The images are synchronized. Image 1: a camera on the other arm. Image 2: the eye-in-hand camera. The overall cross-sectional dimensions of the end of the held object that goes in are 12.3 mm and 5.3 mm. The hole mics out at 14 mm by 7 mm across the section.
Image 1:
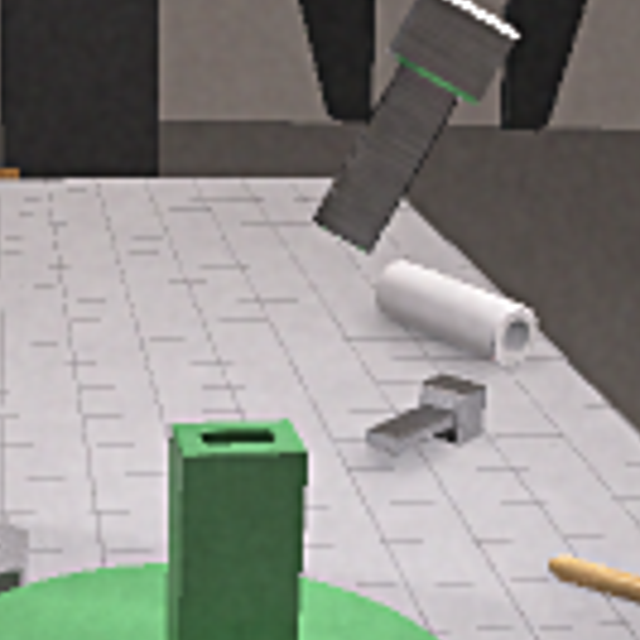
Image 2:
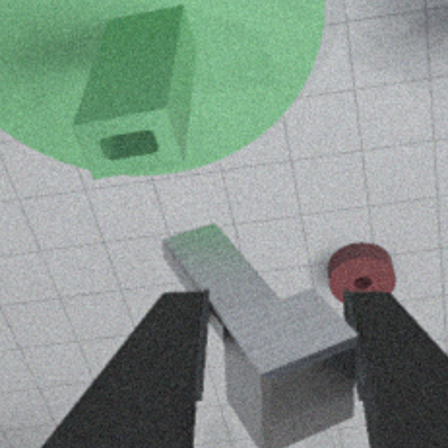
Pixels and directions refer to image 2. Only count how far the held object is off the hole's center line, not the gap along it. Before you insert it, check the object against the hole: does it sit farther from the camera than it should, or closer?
Closer
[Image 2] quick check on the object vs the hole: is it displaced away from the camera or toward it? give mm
toward the camera, 7 mm
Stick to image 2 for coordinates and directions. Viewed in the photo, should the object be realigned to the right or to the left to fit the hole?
Left
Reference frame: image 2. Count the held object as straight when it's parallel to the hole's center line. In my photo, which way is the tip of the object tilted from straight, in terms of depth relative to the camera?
Away from the camera
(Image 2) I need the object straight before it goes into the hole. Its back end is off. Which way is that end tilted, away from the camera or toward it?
Toward the camera.
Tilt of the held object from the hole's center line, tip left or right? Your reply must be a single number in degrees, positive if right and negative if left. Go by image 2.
-25.4
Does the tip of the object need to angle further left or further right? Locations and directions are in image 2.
Further right
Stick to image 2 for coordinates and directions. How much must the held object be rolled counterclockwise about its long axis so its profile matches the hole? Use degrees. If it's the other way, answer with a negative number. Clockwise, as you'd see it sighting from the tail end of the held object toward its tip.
11.9
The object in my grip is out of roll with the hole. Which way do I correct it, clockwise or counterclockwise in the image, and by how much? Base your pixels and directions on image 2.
Counterclockwise, by 11.9°.
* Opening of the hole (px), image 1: (238, 436)
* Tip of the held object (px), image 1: (340, 236)
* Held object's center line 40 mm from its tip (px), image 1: (447, 49)
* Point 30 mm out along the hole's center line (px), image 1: (242, 284)
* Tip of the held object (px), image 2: (189, 240)
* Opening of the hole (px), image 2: (128, 146)
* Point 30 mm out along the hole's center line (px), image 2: (111, 224)
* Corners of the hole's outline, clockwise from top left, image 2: (97, 139), (152, 129), (159, 152), (106, 162)
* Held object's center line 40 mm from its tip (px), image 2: (286, 364)
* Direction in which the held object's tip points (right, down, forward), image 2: [-0.46, -0.39, 0.80]
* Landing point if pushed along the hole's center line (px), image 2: (200, 134)
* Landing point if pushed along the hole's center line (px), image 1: (330, 434)
